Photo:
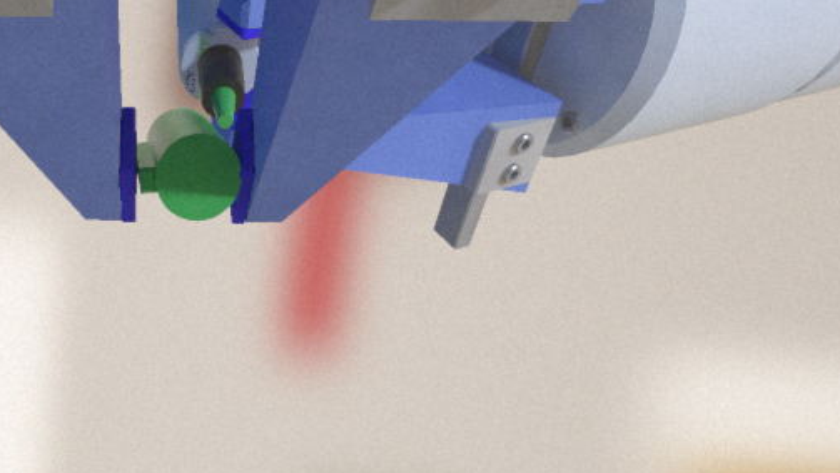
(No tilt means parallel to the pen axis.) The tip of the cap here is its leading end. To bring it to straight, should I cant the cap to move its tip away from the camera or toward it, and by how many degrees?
Tip toward the camera, 21°
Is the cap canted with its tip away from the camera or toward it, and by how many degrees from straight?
Tip away from the camera, 21°
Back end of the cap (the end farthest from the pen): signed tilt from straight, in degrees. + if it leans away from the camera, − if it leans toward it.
-21°
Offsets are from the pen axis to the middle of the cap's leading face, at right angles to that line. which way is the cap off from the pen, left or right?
left
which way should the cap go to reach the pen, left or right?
right
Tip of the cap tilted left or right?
Left
